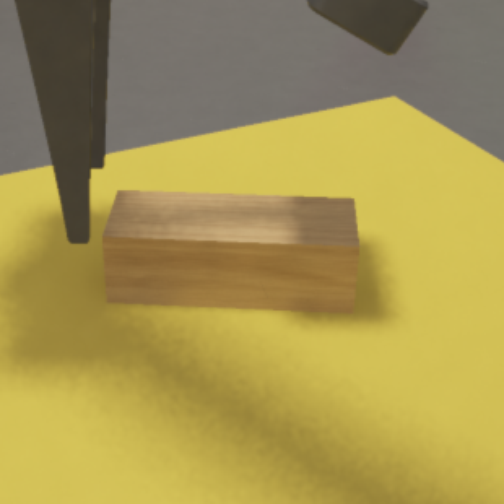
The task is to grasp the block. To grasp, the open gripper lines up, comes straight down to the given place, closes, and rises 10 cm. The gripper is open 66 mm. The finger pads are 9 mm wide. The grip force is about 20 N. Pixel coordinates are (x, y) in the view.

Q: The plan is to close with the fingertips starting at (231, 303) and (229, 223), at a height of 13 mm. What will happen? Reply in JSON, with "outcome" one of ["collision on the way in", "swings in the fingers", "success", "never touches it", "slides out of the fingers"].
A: {"outcome": "success"}
